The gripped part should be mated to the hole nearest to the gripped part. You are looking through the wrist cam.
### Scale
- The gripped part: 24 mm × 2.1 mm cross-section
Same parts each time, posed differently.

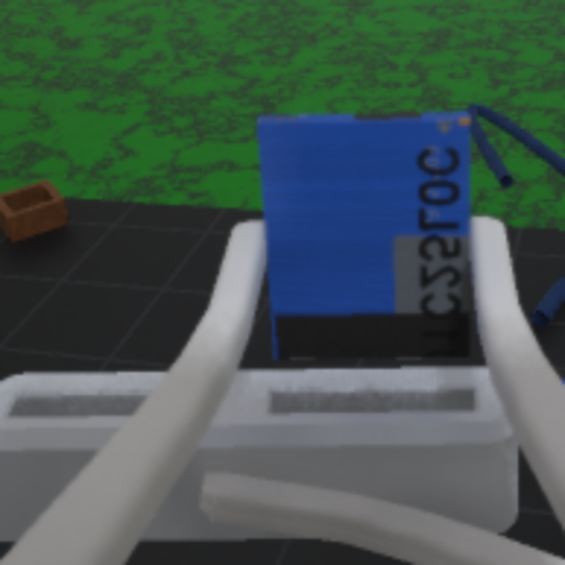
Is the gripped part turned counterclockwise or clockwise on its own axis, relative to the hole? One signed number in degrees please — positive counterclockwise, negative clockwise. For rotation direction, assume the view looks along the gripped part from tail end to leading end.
0.0

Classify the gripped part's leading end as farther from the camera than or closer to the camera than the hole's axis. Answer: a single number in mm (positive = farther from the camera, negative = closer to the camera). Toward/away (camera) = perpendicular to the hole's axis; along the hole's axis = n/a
-0.2

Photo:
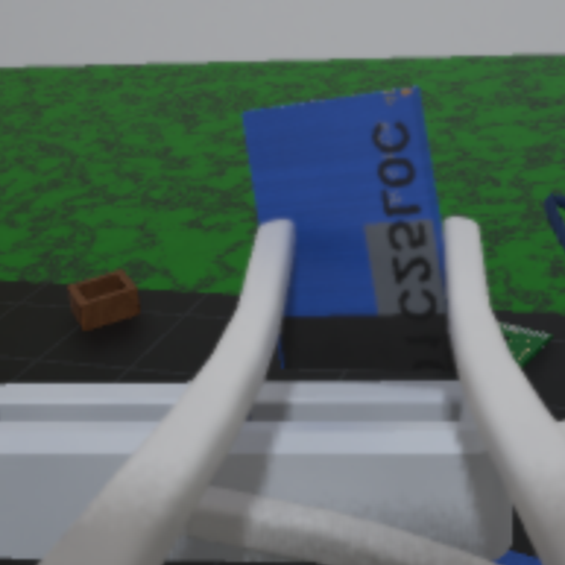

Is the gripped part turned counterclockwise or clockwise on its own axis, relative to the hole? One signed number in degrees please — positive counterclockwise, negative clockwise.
-21.5

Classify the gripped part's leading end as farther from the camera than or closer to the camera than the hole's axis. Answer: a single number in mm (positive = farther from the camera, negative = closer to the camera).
-0.2

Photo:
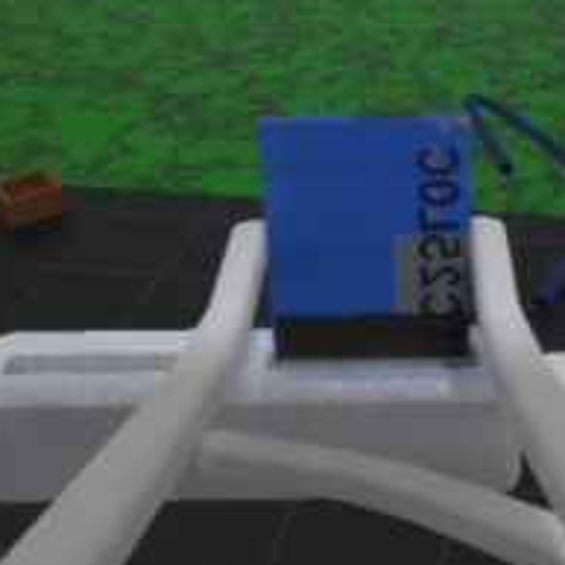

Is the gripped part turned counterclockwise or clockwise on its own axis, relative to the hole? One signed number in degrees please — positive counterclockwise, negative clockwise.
0.0

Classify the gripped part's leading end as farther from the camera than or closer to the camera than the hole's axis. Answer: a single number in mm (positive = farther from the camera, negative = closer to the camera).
0.0

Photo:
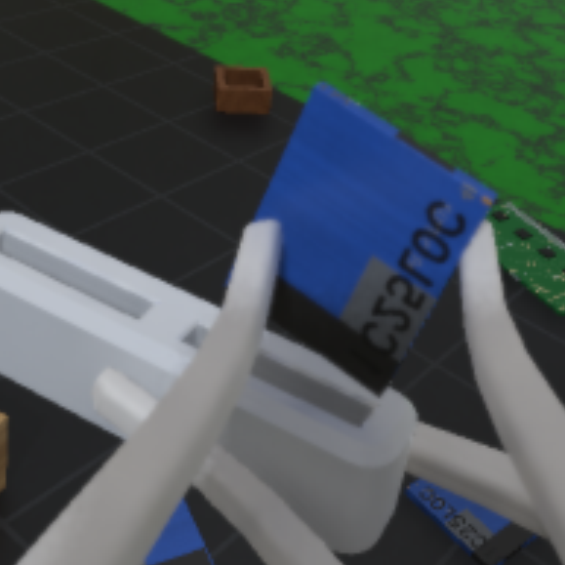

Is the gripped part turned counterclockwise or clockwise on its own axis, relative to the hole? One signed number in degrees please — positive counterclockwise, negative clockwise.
-1.3

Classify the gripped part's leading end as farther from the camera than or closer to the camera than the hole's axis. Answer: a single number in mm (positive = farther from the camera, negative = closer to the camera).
+0.9
